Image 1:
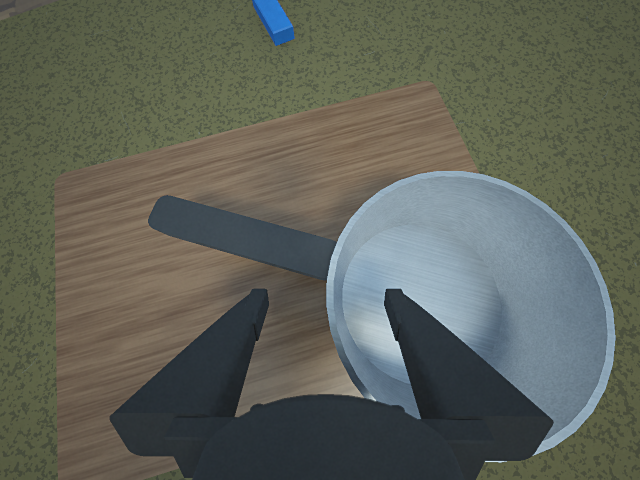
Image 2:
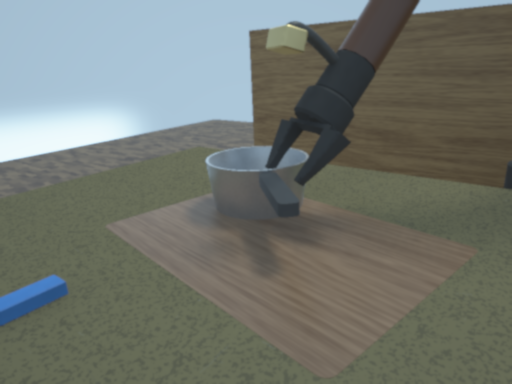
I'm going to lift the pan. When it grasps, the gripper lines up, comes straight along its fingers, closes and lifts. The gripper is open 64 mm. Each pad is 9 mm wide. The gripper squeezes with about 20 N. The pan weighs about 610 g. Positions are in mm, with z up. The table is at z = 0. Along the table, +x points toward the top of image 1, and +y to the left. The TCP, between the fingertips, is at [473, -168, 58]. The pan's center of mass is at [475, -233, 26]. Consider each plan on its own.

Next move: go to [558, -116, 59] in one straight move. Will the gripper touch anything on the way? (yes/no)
yes

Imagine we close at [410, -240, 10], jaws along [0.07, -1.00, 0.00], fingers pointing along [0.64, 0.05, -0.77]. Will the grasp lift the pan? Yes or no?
No

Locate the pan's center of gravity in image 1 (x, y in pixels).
[423, 295]
